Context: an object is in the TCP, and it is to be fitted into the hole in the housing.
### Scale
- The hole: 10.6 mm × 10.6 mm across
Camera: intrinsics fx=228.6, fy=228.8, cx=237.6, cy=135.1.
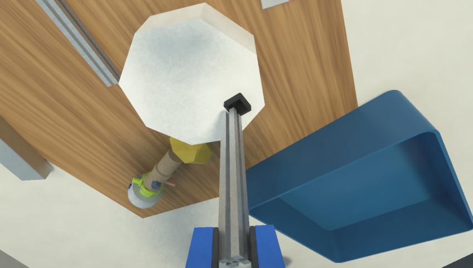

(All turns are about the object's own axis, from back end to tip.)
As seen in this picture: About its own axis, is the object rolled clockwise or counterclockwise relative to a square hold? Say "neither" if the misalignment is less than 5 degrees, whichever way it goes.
counterclockwise
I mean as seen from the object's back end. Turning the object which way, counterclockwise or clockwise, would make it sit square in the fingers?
clockwise
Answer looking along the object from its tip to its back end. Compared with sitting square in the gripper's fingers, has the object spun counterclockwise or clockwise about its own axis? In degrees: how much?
clockwise, 31 degrees
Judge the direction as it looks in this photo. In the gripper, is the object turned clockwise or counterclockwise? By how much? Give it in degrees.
counterclockwise, 31 degrees
